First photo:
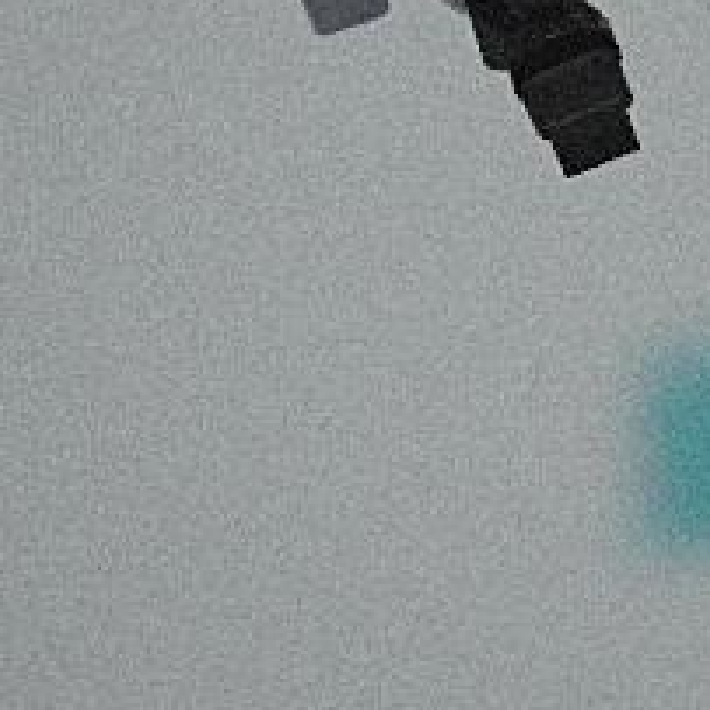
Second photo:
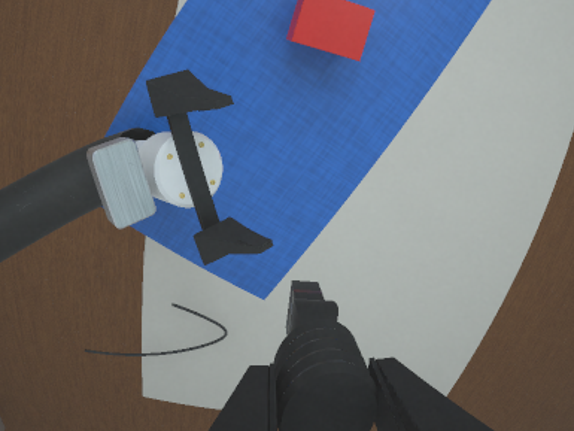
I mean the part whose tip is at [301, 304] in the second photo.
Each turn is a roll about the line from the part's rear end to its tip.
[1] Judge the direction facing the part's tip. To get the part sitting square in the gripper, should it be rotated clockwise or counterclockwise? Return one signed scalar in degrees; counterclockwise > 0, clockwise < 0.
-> -7
